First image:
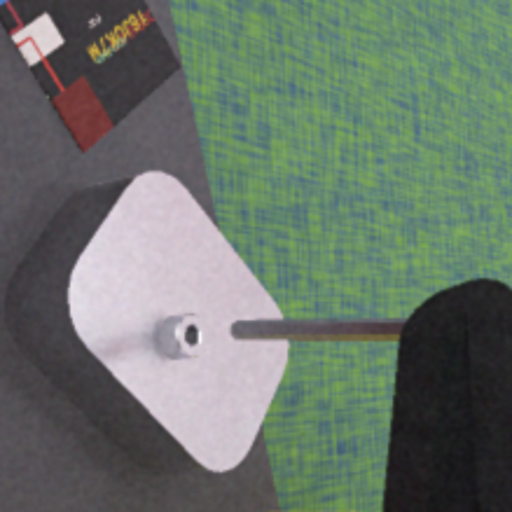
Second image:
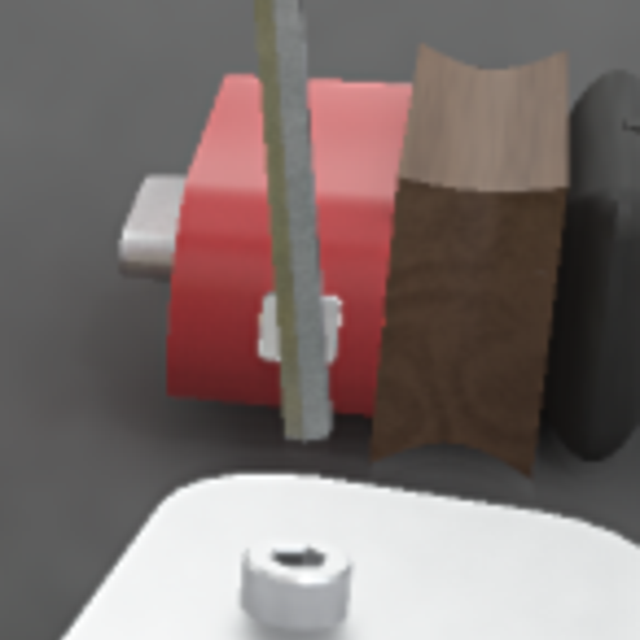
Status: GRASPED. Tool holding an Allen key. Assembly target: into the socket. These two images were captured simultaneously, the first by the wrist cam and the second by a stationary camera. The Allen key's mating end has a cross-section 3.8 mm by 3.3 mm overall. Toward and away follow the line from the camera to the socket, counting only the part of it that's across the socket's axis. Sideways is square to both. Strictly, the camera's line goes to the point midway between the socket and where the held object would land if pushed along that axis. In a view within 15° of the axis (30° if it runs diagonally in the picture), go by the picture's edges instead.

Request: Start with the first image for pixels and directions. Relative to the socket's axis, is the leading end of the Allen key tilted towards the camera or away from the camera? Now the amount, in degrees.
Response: away, 8.4 deg
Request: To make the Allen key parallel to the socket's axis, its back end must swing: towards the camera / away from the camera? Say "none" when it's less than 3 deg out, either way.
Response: away
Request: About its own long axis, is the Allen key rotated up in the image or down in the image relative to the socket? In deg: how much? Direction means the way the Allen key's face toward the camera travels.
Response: Unclear from this view: somewhere between 19.0 deg up and 14.0 deg down. A closer look or another angle would help.
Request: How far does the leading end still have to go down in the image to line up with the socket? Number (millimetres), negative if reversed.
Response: 0
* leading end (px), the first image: (236, 330)
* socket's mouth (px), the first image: (193, 335)
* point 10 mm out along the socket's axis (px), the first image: (233, 331)
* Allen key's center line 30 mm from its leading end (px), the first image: (356, 329)
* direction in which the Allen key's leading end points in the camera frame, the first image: [-0.79, 0.09, 0.61]
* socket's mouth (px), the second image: (297, 556)
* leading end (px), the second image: (308, 434)
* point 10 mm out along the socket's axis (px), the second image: (307, 446)
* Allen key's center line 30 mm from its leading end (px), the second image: (283, 71)
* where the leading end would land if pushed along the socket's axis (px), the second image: (297, 555)
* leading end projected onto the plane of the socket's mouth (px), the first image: (192, 335)
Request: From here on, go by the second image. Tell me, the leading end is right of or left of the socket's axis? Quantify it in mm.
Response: 0 mm
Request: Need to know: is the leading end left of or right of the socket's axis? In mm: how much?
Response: 0 mm
